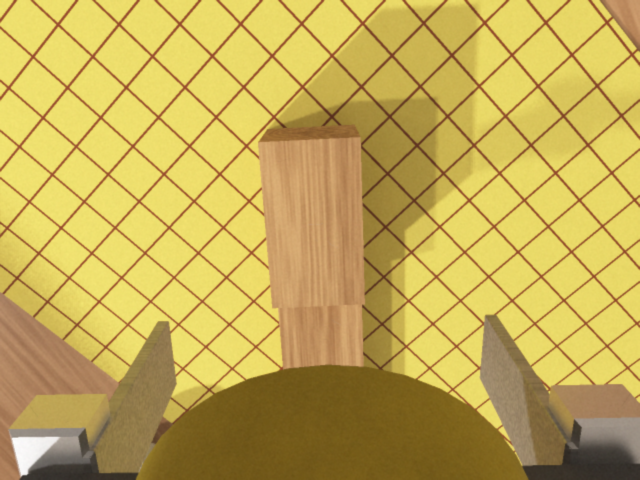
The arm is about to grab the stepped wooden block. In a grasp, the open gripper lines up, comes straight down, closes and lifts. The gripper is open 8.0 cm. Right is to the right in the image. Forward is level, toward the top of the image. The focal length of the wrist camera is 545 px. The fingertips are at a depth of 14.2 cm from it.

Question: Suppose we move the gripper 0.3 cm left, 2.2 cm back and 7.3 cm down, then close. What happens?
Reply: The fingers miss it, and close on air.

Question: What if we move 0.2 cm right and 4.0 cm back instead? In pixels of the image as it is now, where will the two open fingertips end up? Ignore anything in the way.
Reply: (194, 477) and (476, 472)

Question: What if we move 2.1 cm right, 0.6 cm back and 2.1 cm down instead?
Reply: (264, 334) and (531, 328)
